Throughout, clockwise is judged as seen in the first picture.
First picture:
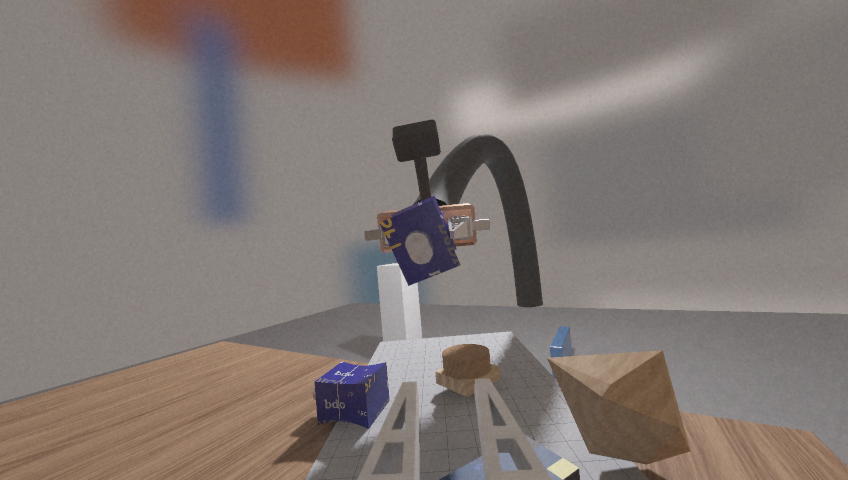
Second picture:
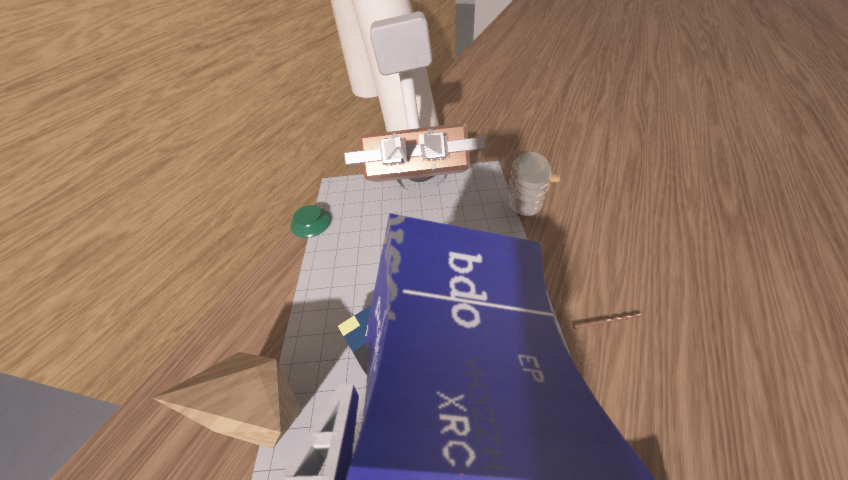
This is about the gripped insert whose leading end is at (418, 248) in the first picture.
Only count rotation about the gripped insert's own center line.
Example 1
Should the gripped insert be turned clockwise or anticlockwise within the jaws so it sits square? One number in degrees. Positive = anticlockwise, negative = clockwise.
-18
